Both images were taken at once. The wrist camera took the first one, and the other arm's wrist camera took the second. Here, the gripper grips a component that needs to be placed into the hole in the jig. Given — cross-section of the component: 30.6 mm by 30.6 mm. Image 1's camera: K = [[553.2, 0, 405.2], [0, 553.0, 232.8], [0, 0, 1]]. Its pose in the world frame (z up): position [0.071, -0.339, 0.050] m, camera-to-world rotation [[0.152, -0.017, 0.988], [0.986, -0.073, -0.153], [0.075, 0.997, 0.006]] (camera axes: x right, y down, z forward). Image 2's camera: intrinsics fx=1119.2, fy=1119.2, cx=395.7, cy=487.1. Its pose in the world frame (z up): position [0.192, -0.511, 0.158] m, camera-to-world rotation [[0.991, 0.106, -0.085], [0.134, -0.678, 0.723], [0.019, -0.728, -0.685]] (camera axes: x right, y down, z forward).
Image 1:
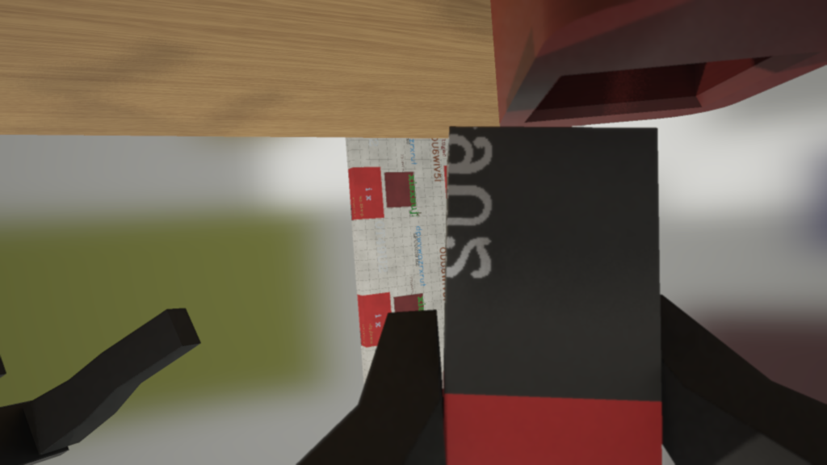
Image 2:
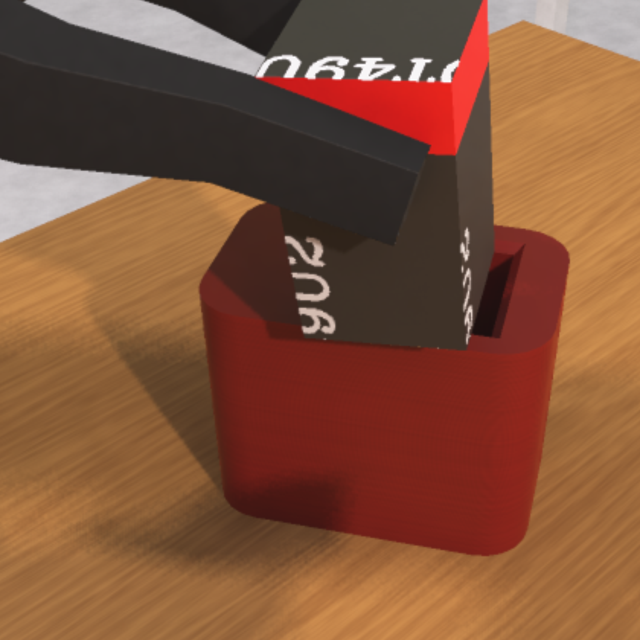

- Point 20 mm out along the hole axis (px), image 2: [430, 189]

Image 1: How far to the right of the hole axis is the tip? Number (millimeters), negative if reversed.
-18.7

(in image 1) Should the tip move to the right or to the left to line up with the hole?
Right
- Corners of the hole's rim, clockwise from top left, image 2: [369, 227], [514, 246], [491, 331], [332, 308]
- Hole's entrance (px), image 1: [643, 94]
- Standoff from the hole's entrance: 8.3 mm
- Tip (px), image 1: [534, 149]
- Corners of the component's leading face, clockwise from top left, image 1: [449, 125], [658, 127], [598, 167], [446, 166]
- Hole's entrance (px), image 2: [427, 276]
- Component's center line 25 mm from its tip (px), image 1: [534, 292]
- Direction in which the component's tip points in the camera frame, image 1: [0.02, -1.00, 0.08]

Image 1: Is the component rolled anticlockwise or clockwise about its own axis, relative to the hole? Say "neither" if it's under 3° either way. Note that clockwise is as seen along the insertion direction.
neither

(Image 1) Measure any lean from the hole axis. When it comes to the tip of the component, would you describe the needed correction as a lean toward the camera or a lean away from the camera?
Toward
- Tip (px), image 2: [402, 293]
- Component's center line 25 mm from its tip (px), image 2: [390, 178]
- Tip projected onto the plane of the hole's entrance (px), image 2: [401, 328]
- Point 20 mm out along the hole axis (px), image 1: [651, 207]
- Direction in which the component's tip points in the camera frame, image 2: [0.09, 0.68, 0.73]
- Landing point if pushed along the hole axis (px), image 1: [531, 102]

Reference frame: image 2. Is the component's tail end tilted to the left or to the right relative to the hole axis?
Left

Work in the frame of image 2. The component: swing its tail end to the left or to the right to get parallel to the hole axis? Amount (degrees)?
6° right
